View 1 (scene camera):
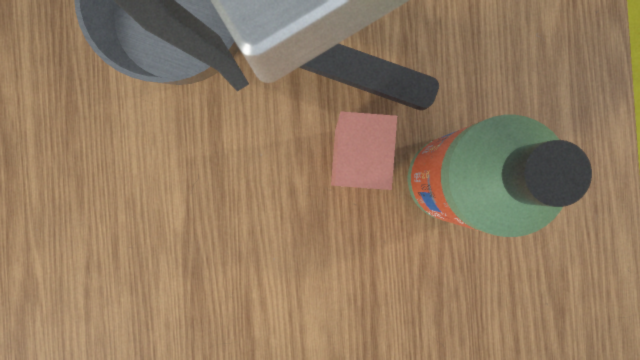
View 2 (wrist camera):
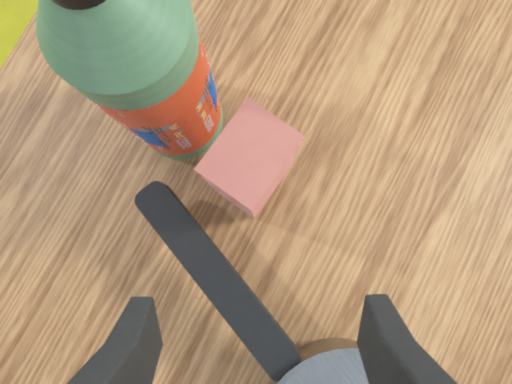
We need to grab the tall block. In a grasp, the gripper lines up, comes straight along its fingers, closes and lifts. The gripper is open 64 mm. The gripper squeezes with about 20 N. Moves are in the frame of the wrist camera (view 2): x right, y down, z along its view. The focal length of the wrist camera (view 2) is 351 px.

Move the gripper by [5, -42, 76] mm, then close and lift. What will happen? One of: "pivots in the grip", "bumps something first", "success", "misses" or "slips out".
bumps something first

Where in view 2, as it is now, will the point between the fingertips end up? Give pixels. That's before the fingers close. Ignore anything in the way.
[267, 189]

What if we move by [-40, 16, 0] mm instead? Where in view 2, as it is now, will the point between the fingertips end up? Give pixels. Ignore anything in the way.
[131, 372]

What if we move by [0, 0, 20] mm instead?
[258, 301]
